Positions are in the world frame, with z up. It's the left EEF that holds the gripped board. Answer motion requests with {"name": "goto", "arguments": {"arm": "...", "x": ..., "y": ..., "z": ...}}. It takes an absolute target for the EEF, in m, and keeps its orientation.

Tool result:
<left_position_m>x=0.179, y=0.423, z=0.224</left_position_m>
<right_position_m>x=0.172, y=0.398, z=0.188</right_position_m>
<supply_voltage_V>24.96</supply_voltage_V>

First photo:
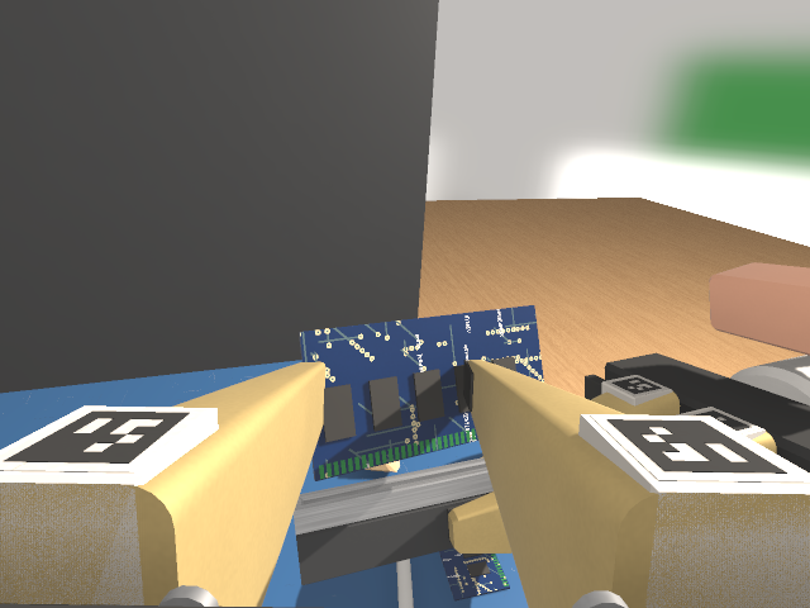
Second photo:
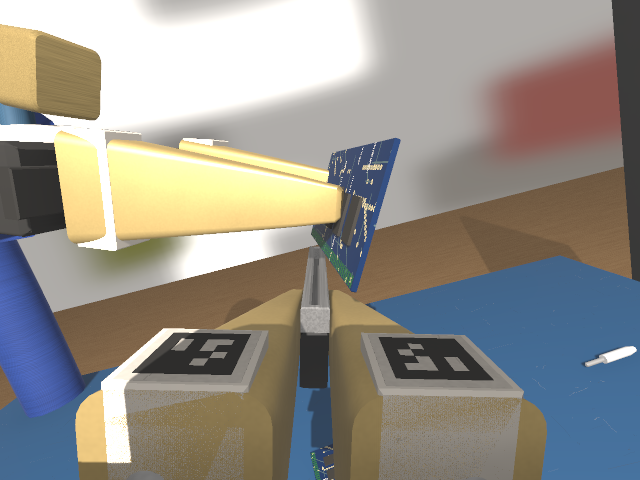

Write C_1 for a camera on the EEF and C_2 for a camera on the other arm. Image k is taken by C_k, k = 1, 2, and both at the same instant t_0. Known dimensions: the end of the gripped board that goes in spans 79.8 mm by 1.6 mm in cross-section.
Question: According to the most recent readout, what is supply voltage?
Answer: 24.96 V

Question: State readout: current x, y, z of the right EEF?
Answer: x=0.172, y=0.398, z=0.188
